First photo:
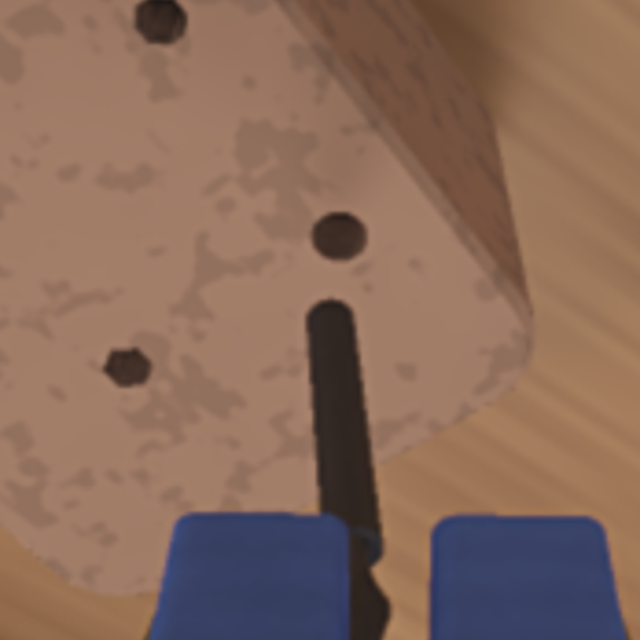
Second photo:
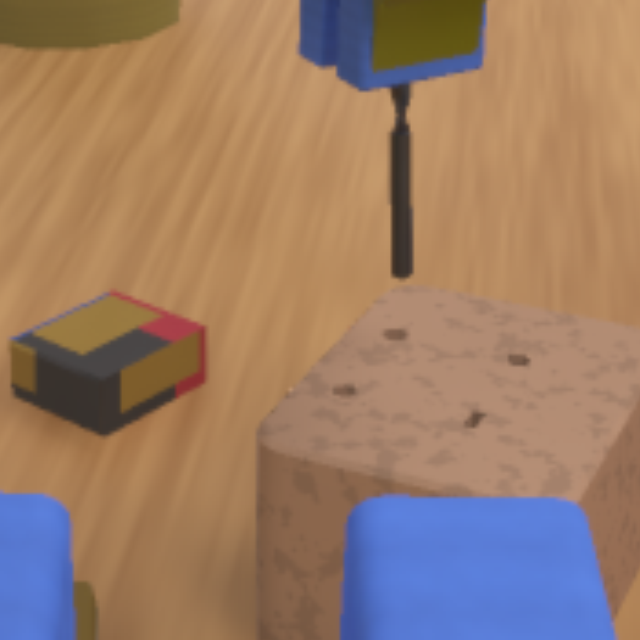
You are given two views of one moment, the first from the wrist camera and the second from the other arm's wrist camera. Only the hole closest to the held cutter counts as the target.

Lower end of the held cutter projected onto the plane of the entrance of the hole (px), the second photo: [399, 335]
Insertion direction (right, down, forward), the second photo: [0.00, 0.93, 0.38]
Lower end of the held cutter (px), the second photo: [401, 275]
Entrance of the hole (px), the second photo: [395, 334]
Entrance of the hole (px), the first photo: [339, 237]
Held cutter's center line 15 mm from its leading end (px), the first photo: [343, 452]
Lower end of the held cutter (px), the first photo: [329, 317]
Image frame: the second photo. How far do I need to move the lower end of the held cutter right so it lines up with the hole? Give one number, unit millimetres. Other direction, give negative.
-0.7
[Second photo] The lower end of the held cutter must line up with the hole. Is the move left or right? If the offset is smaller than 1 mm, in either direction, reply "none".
none
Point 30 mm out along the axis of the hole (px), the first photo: [333, 494]
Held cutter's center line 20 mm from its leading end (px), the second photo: [401, 155]
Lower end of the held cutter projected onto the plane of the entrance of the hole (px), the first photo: [332, 242]
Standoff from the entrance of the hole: 10.4 mm
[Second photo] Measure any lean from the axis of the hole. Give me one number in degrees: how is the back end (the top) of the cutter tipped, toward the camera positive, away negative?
-3.5°
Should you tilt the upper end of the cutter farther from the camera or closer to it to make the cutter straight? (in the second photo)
closer
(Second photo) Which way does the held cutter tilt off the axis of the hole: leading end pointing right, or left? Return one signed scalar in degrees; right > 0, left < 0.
2.1
